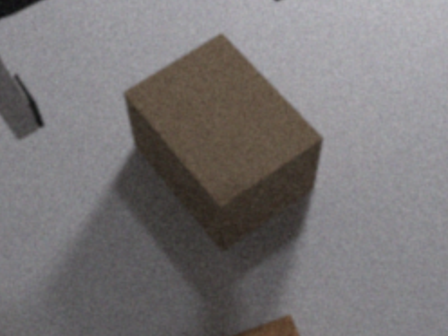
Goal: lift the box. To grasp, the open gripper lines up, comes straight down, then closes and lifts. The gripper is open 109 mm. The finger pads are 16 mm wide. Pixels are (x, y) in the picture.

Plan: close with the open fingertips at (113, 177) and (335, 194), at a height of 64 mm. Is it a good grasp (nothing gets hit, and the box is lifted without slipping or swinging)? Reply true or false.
false
